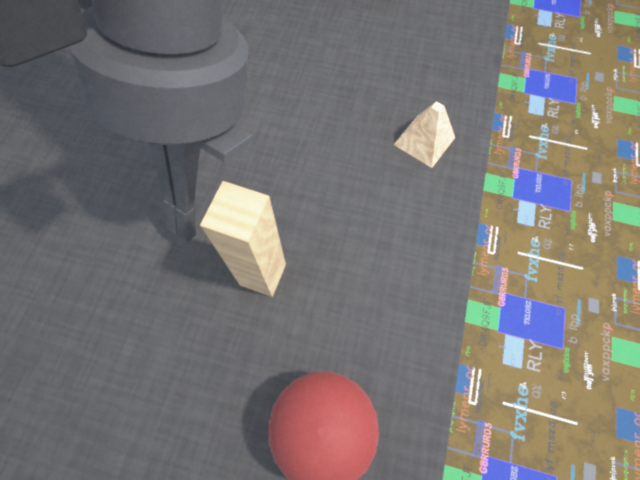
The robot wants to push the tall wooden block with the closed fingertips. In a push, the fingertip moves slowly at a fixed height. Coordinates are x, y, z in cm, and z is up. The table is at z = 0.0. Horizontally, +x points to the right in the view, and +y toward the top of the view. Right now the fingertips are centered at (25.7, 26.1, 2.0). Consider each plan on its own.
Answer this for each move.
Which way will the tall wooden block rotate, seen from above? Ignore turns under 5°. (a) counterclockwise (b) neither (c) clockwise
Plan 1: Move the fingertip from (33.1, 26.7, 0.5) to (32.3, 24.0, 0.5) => c
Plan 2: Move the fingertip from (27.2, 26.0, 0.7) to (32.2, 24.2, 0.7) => c
